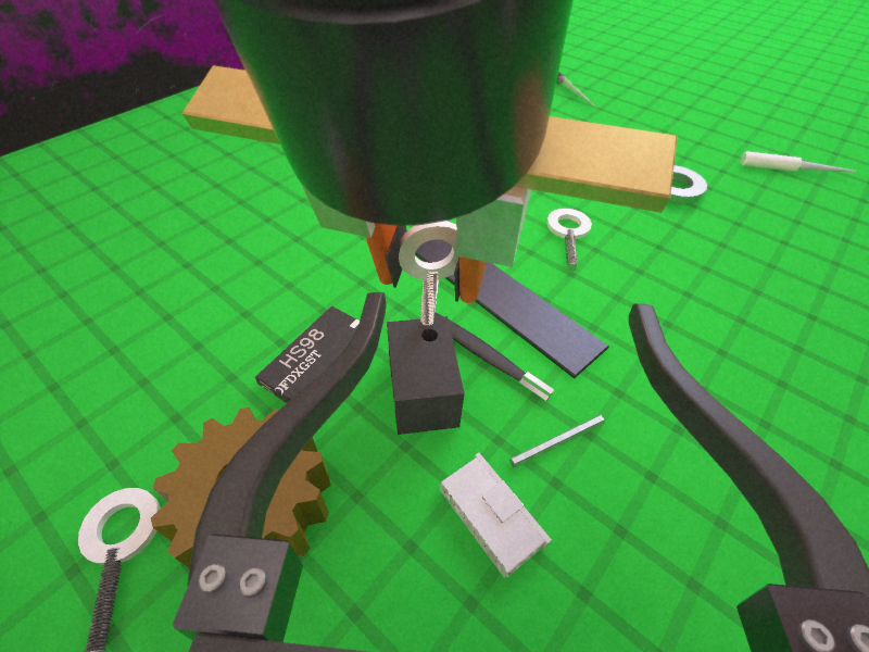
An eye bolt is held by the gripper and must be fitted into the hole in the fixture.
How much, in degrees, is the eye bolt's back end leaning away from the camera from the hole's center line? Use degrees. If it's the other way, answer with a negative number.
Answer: -1
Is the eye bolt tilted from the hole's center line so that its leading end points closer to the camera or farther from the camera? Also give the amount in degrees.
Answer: 1° farther
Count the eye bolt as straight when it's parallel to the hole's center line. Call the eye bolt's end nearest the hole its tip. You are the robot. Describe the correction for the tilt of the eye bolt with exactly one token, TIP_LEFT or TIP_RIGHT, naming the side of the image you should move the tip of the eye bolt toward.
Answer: TIP_RIGHT
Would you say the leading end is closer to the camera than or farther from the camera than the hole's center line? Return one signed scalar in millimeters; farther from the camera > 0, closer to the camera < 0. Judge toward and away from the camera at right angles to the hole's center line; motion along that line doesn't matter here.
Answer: 6.3
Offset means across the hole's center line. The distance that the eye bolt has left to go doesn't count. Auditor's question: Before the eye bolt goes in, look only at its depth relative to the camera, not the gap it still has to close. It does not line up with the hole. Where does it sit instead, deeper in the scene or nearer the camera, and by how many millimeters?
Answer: Deeper in the scene, 6.3 mm
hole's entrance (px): (429, 334)
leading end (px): (427, 320)
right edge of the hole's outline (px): (437, 335)
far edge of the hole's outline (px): (429, 328)
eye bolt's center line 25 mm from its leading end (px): (430, 280)
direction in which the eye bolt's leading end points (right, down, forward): [-0.06, 0.64, 0.77]
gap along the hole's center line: 1.9 mm
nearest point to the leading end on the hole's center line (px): (429, 332)
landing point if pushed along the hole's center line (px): (427, 323)
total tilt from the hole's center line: 3°
